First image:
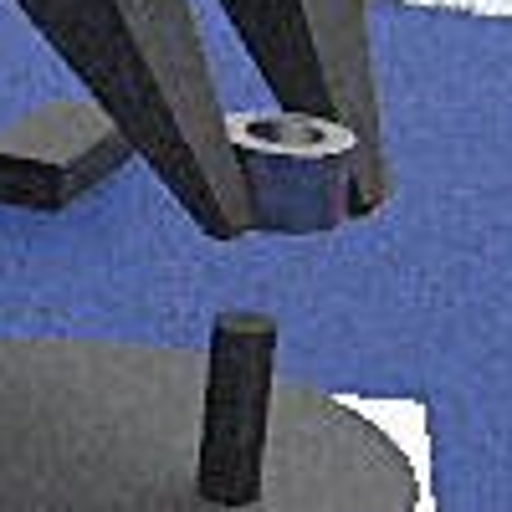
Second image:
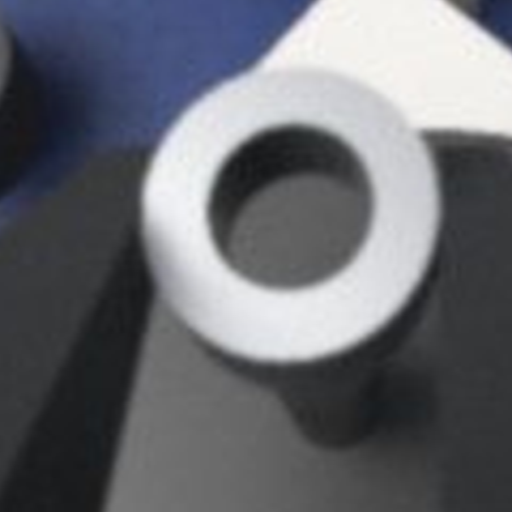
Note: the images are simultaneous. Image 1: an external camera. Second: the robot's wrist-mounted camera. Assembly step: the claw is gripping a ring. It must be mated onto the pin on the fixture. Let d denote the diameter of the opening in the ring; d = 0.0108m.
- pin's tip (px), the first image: (245, 321)
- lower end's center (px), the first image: (274, 211)
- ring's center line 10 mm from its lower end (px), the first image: (283, 140)
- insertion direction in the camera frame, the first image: [-0.03, 0.91, 0.41]
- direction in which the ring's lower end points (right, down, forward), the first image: [-0.06, 0.90, 0.42]
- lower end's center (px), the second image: (305, 251)
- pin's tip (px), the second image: (319, 349)
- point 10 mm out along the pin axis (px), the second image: (310, 324)
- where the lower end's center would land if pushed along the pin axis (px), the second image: (320, 301)
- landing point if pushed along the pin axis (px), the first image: (261, 329)
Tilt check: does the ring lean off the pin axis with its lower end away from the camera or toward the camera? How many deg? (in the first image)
away, 1 degree
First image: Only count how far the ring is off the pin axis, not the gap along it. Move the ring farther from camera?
Yes
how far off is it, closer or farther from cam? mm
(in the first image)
closer, 3 mm
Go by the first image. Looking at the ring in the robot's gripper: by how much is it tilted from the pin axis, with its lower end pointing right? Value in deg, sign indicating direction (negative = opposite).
-2
